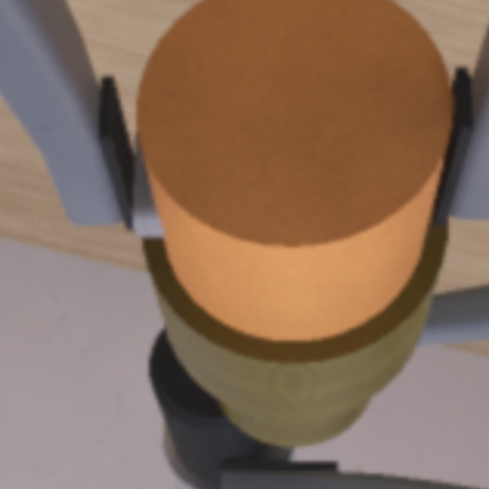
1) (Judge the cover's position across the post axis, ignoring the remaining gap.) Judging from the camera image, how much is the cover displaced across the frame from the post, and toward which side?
14 mm toward the right
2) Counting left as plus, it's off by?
-14 mm
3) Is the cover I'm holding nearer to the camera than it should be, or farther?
It's nearer than it should be.
